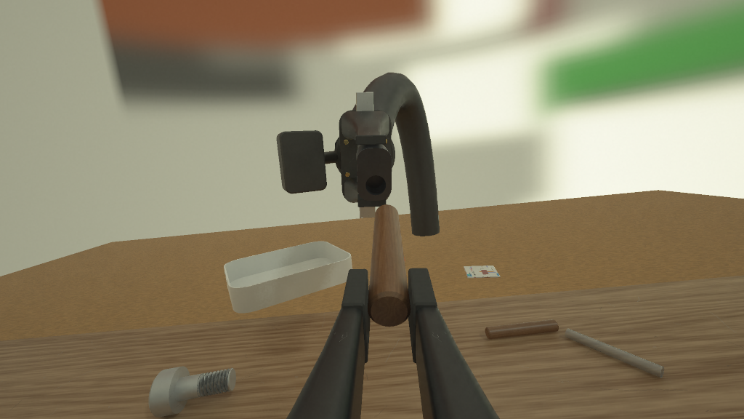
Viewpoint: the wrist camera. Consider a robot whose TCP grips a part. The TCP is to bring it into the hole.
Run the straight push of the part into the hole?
Not yet. Tilt the part's tail end 5° right, pivoting on its leading end. Move the part 2 mm left and 4 mm towards the camera. Then guide it straight in.
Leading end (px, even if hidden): [386, 215]
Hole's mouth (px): [375, 185]
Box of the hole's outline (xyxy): [365, 175, 385, 195]
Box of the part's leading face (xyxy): [376, 205, 396, 224]
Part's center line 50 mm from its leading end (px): [387, 261]
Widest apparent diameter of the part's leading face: 20 px
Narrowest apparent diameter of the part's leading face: 18 px
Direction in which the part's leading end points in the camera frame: [0.04, -0.34, 0.94]
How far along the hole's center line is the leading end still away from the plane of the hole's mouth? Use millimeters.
Hard to tell from this far: roughly 29 to 50 mm. A closer look would help.
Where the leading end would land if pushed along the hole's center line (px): [379, 190]
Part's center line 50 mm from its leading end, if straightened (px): [399, 261]
